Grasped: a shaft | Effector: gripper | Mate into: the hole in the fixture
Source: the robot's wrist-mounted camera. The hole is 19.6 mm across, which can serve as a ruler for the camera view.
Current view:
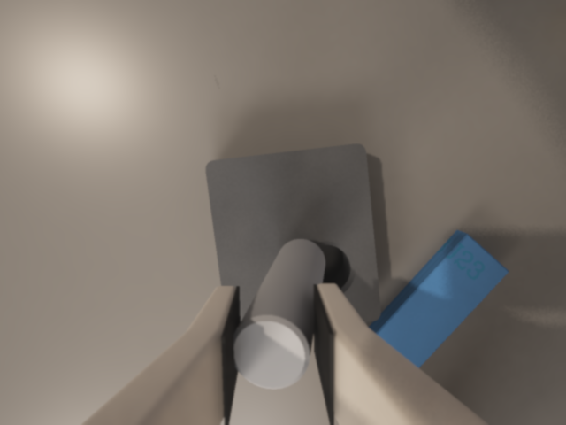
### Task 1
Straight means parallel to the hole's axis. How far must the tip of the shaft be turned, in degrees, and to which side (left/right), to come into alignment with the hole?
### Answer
10 degrees, left

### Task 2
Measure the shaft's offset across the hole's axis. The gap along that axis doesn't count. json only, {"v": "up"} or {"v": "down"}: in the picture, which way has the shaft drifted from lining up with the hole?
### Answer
{"v": "up"}

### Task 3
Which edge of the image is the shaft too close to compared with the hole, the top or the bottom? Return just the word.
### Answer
top

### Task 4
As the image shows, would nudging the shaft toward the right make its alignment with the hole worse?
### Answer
No

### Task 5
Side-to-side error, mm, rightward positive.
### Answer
-10.0 mm

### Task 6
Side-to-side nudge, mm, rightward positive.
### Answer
10.0 mm

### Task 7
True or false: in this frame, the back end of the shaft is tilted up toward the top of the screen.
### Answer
False

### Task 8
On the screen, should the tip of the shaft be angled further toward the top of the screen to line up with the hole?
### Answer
No
